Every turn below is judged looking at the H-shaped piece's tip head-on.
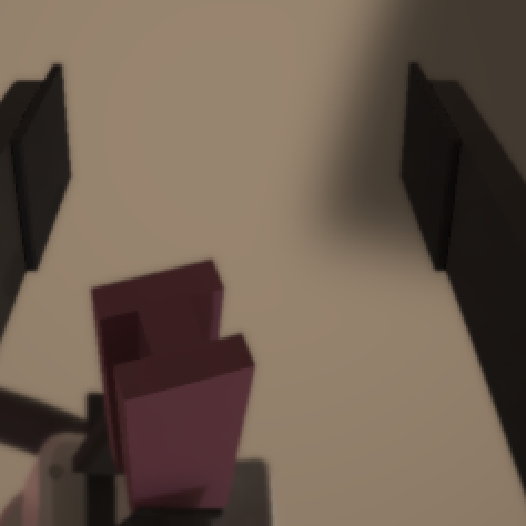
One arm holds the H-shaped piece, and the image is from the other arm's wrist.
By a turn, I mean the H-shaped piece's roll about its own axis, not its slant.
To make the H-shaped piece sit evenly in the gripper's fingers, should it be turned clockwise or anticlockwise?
clockwise
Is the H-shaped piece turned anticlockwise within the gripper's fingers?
yes
